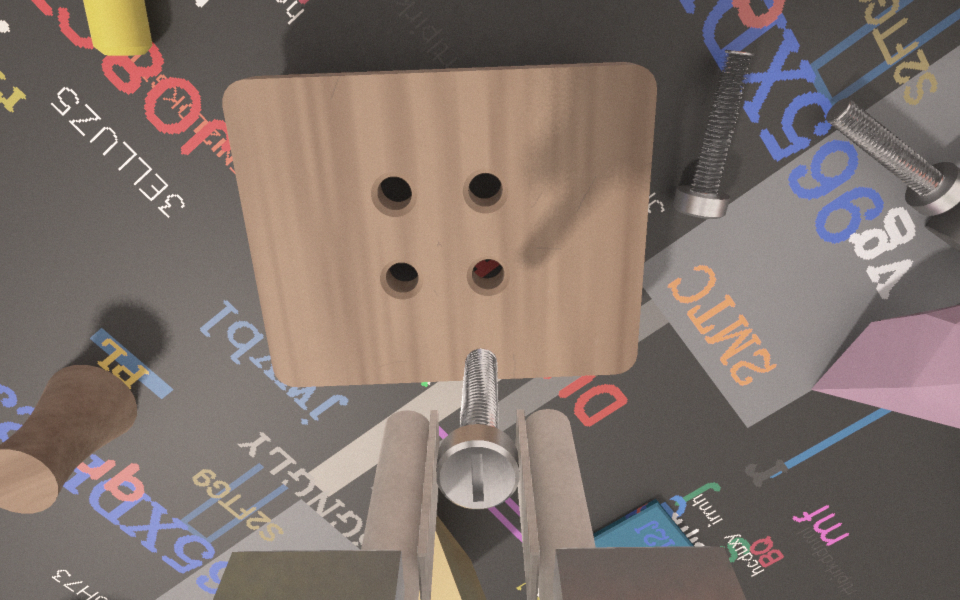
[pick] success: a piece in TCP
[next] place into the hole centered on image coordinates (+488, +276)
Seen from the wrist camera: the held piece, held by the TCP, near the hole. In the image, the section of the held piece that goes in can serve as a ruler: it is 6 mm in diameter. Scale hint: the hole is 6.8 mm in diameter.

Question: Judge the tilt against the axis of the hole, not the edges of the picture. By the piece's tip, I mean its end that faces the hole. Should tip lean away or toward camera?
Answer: toward
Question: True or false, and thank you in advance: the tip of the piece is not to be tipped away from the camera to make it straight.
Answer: True
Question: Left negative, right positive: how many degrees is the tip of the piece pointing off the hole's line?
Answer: 2°
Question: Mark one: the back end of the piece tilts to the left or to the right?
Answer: left
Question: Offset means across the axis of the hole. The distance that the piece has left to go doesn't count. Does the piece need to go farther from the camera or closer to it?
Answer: Closer to the camera, by 8.8 mm.
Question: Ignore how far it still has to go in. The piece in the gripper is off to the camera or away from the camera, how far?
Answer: Away from the camera, 8.8 mm.
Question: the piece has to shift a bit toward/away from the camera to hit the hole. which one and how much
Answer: toward, 8.8 mm
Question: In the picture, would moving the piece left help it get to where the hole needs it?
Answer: No
